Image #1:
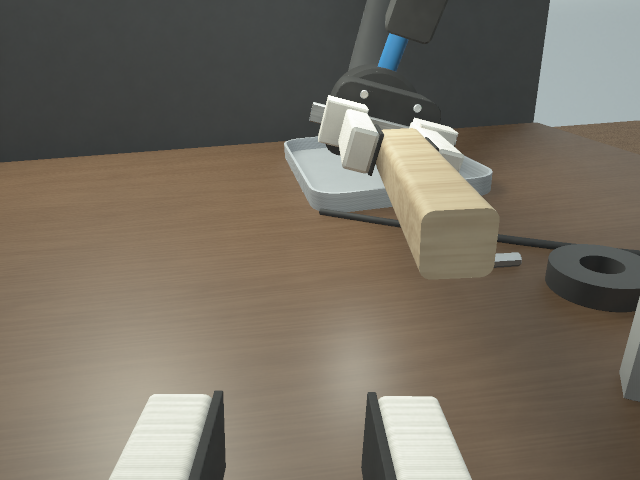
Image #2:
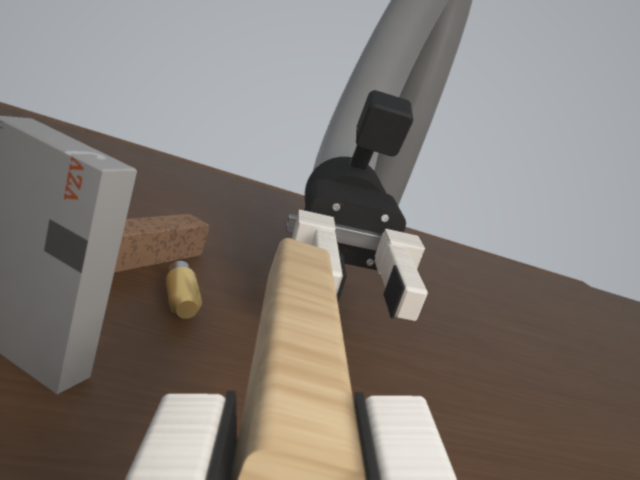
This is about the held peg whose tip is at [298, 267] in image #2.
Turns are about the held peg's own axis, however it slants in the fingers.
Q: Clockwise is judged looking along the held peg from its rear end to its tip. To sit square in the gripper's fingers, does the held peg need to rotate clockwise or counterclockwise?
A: counterclockwise
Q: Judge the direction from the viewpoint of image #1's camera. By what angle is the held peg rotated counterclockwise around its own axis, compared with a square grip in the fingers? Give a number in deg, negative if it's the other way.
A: 17
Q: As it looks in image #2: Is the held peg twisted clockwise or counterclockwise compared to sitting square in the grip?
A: clockwise
